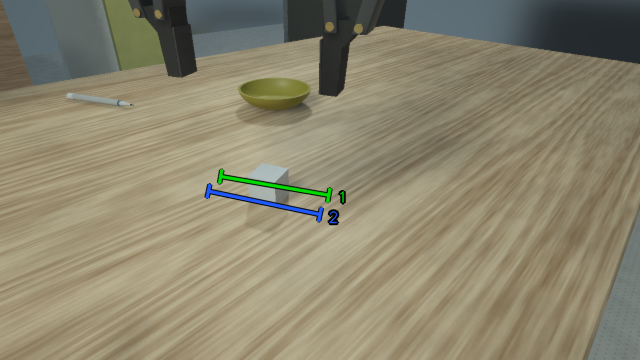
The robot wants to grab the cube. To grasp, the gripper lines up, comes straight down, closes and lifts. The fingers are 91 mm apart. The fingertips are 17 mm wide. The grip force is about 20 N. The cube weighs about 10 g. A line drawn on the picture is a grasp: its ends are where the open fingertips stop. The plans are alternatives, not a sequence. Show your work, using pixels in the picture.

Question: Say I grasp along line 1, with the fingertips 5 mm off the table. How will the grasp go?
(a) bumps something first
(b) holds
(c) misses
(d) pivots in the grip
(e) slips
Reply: Open fingertips: [220, 176] and [328, 195]
Way in: clear.
The fingers overlap it by 17 mm from their tips.
Width at the pads: 22 mm
Once gripped, the pads press on it head-on.
Weight: about 10 g
Center of mass: [269, 185], 8 mm horizontally from the middle of where it's gripped
The pads can hold that.
Answer: b

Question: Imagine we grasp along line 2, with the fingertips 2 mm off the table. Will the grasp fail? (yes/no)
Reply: Open fingertips: [208, 191] and [320, 214]
Way in: clear.
The fingers overlap it by 20 mm from their tips.
Width at the pads: 21 mm
Once gripped, the pads press on it head-on.
Weight: about 10 g
Center of mass: [269, 185], 9 mm horizontally from the middle of where it's gripped
The pads can hold that.
Answer: no
